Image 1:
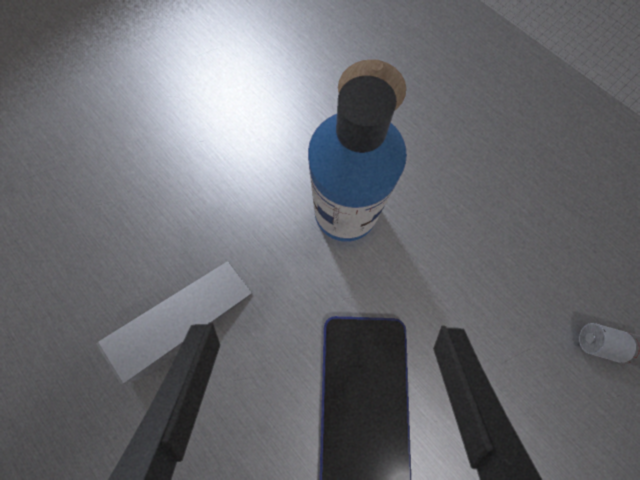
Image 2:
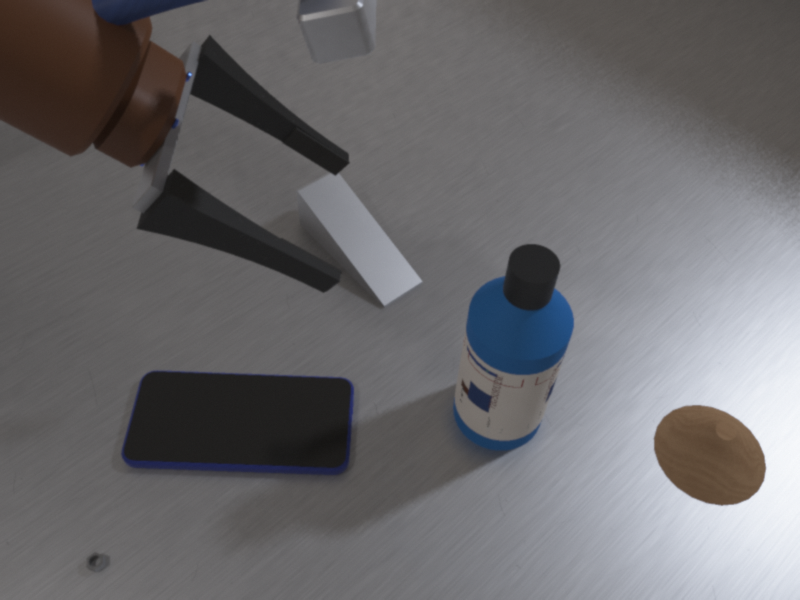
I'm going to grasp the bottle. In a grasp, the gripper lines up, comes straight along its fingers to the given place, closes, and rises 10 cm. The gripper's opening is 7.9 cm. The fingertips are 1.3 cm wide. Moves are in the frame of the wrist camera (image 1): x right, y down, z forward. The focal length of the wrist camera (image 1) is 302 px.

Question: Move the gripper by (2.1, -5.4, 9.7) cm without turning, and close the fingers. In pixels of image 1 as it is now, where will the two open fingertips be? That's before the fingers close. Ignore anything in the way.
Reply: (296, 210) and (413, 211)

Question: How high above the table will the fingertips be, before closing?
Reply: 8.8 cm

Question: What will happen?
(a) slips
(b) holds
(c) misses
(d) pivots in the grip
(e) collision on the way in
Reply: a
